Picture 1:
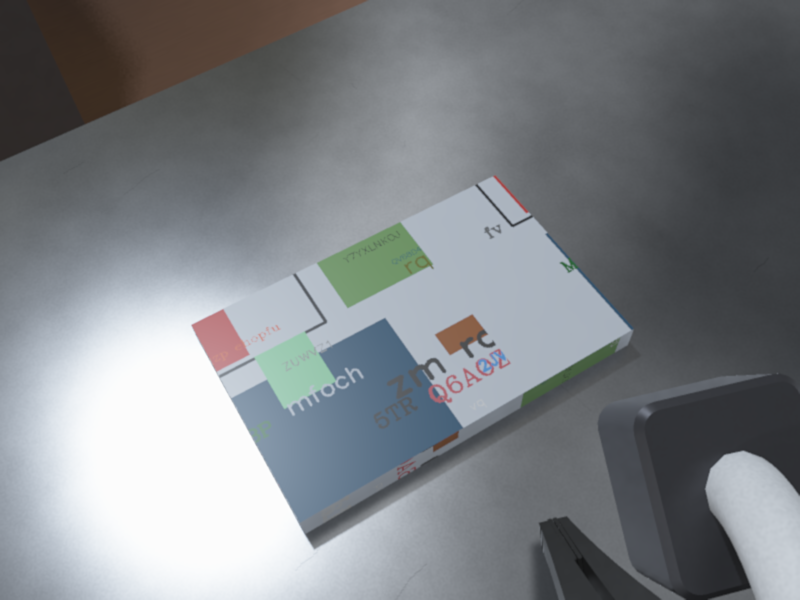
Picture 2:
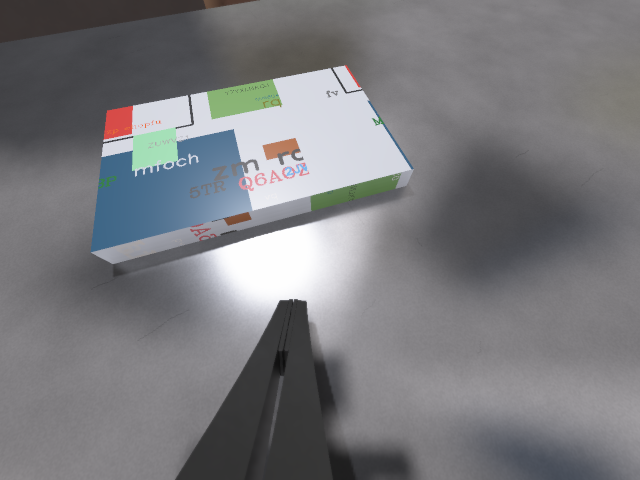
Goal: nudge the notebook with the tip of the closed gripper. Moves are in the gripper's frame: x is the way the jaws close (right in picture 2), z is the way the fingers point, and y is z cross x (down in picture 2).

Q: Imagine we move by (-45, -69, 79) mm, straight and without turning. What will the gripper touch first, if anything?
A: The notebook
